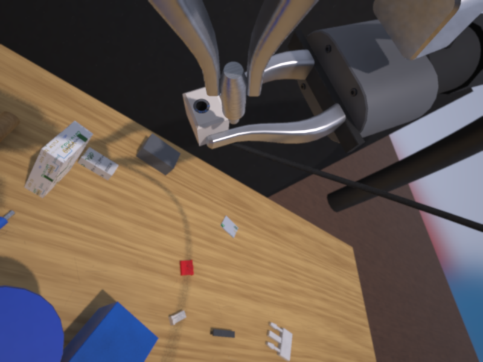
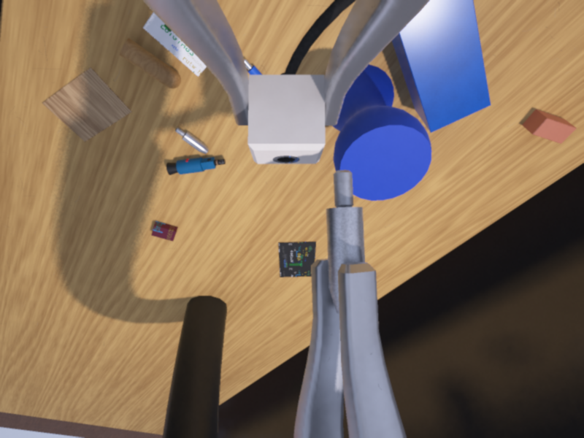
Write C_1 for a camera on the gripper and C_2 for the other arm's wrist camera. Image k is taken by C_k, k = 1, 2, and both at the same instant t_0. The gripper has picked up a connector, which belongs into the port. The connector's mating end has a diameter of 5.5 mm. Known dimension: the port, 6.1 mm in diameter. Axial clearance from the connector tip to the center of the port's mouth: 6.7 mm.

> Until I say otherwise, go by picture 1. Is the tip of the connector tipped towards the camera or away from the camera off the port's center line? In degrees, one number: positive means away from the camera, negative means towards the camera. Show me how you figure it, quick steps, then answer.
If it were straight, the connector would be seen about 29° from end-on
It's seen about 25° from end-on
Its rear end leans 29 - 25 = 4° towards the camera, so its tip points away from the camera
Answer: 4

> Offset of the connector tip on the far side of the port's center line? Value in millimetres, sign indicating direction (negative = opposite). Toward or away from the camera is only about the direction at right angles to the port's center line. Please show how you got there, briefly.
Picture 1: tip at [233, 119], port at [201, 106]
Picture 2: tip at [342, 171], port at [286, 159]
Let g be the gap along the axis, d the offset away from picture 1's camera, and s the offset to the right in picture 1
s ≈ 16.7 mm
In picture 1 it looks -7.7 mm out along the axis: 0.52 g + 0.85 d - 0.09 s = -7.7
In picture 2 it looks 3.3 mm out along the axis: 0.96 g - 0.1 d - 0.26 s = 3.3
Solving: g = 6.8 mm, d = -11.4 mm
Answer: -11.4

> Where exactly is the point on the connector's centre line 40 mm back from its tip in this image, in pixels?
[233, 72]

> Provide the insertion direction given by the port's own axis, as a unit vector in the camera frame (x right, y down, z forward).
[-0.07, 0.28, 0.96]

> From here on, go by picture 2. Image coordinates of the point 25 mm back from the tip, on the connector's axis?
[346, 255]

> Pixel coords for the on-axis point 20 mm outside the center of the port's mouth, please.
[286, 219]

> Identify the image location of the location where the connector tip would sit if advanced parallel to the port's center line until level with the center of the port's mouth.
[342, 148]

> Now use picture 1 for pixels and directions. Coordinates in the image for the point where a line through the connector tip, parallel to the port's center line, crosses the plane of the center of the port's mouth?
[232, 125]
